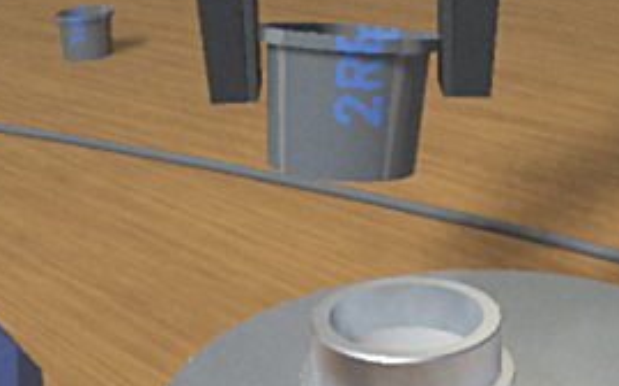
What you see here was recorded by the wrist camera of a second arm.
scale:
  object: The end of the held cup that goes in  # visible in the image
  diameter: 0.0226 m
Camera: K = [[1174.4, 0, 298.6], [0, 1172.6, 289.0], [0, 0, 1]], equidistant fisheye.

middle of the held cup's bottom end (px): x=340, y=166
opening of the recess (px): x=406, y=314
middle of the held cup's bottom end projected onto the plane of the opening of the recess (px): x=347, y=315
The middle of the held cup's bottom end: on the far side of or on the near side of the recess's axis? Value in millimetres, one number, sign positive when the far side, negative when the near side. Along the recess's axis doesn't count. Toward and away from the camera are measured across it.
0
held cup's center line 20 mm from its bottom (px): x=349, y=35
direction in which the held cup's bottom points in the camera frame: [-0.05, 0.96, 0.29]
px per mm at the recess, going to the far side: 2.7
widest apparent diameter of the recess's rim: 155 px
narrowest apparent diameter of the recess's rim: 67 px
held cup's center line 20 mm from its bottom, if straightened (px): x=334, y=38
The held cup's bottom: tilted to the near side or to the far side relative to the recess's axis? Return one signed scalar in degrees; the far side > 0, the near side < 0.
-8
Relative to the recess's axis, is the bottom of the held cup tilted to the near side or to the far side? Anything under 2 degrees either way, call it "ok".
near side
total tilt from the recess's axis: 10 degrees
